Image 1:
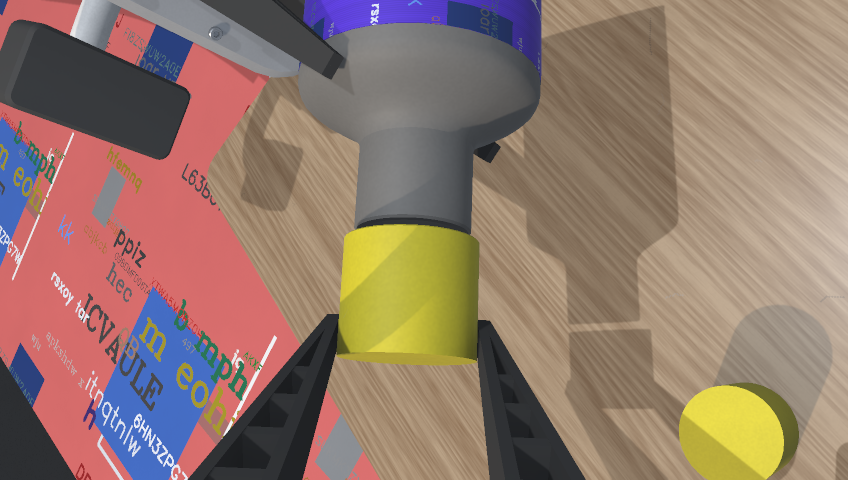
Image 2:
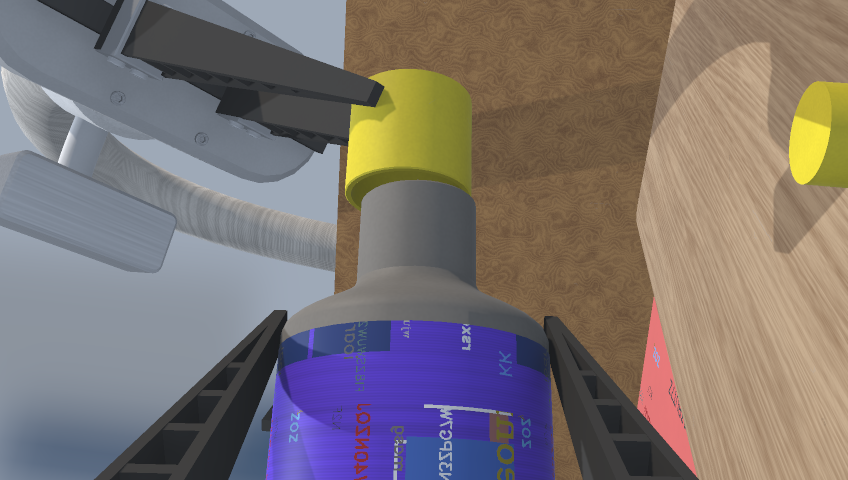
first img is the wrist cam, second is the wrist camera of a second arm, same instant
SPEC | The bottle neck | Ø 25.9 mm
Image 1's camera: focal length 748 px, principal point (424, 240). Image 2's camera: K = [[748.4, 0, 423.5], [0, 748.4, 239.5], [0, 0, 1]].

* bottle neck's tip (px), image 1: (412, 232)
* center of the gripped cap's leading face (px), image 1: (412, 241)
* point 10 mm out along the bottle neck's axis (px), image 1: (410, 277)
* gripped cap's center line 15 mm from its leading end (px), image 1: (408, 310)
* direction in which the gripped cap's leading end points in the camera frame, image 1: [0.04, -0.97, 0.24]
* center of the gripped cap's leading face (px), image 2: (408, 197)
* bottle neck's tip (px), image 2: (418, 204)
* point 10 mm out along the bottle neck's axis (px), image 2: (419, 165)
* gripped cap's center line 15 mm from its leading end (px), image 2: (410, 140)
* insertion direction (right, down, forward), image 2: [-0.02, 0.92, -0.38]
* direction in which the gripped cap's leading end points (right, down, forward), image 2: [-0.03, 0.92, -0.38]
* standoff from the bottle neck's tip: 2.8 mm
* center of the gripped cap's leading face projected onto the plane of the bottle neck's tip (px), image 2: (407, 208)
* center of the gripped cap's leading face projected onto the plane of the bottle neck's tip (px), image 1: (412, 228)
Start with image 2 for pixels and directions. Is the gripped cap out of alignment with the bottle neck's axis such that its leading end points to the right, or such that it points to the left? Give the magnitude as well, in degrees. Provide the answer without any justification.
left, 0.4 degrees
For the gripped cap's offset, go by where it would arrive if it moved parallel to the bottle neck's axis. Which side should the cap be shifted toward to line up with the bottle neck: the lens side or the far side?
the lens side
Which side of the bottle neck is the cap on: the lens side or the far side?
the far side
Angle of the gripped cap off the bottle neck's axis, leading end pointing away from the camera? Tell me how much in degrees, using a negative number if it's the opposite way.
+0.1
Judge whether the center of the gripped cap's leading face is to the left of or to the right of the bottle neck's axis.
left
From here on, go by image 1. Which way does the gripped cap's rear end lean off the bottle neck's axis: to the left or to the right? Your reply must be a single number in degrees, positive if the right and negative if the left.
+0.2
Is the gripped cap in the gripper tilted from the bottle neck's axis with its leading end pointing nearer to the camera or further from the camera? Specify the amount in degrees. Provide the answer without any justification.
nearer, 0.3 degrees
